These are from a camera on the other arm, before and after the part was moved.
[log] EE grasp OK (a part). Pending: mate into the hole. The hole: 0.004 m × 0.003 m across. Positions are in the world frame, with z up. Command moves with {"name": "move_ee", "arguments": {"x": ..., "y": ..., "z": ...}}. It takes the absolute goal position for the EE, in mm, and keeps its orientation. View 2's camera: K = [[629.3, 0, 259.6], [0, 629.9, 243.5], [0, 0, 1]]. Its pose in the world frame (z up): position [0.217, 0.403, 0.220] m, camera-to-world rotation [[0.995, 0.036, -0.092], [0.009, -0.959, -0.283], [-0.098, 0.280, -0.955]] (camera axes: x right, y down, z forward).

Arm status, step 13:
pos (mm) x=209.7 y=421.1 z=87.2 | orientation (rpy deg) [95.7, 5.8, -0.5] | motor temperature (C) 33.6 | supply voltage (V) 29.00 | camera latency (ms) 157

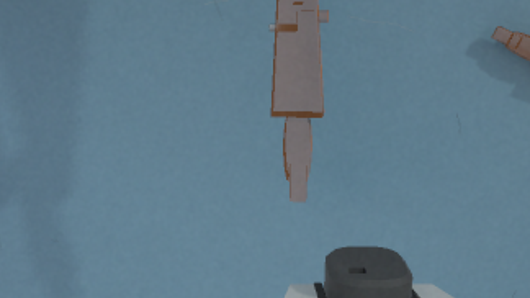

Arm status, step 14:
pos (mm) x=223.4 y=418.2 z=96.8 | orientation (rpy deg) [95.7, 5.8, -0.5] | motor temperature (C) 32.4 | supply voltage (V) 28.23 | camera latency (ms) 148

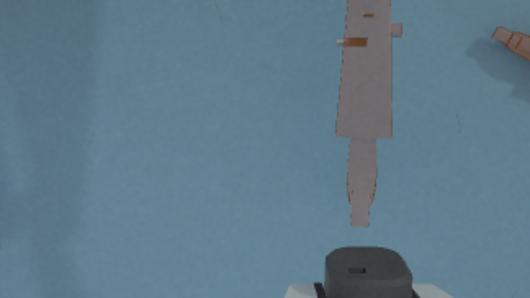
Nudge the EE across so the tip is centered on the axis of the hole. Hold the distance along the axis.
{"name": "move_ee", "arguments": {"x": 223.4, "y": 418.2, "z": 96.7}}
